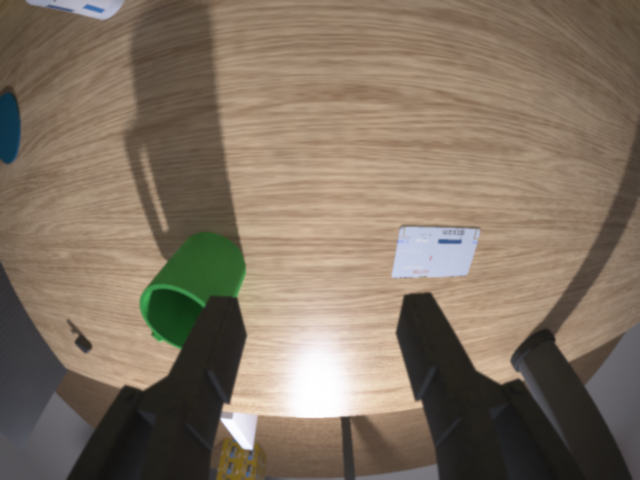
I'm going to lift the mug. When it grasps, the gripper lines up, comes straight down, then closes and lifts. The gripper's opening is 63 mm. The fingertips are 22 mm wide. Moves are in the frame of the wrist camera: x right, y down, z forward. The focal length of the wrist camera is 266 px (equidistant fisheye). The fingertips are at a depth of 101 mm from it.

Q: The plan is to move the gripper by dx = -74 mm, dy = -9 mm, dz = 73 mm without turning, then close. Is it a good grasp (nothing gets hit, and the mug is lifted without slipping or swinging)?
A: No.
